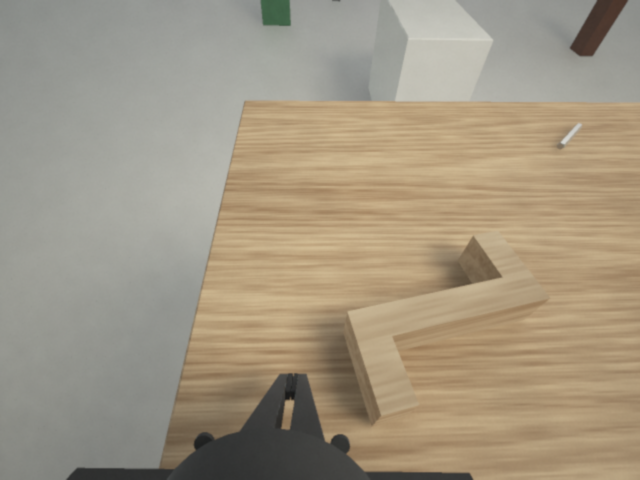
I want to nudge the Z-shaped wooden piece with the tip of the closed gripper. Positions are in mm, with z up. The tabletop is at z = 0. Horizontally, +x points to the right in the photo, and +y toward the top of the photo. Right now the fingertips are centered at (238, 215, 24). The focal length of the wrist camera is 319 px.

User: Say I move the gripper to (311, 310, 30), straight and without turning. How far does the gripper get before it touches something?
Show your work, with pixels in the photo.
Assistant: Path of the gripper's tip: (293, 377) to (409, 226)
Height above the table: 24 mm to 30 mm
After 37 mm, a finger hits the Z-shaped wooden piece at (349, 316).
Answer: About 37 mm
